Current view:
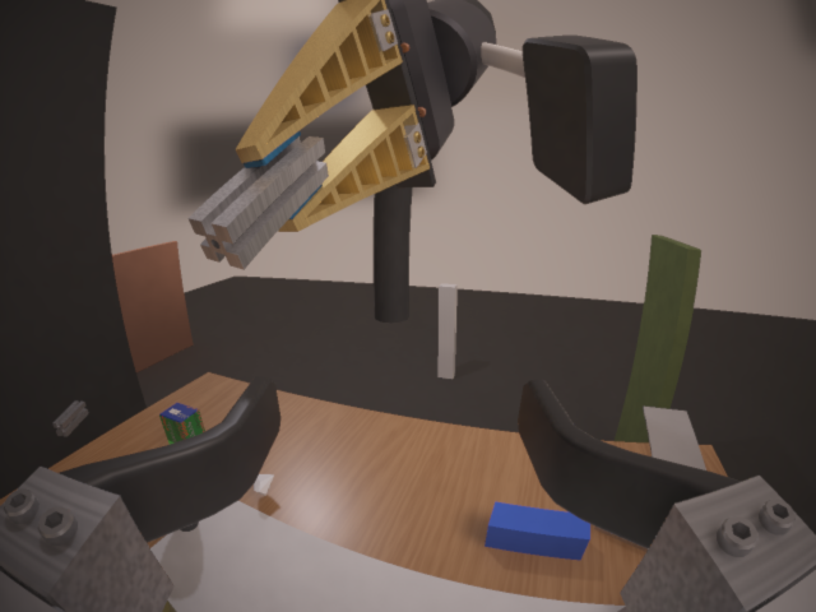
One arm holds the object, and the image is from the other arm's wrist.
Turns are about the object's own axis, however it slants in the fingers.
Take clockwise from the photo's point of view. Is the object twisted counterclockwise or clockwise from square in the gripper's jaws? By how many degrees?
clockwise, 14.0°

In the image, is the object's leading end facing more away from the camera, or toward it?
toward

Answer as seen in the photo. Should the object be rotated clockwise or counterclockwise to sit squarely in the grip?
counterclockwise

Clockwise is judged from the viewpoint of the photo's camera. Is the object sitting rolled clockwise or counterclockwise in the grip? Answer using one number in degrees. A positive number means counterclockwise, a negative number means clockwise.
-14.0

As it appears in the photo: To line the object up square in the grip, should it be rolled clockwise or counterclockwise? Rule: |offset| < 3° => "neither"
counterclockwise
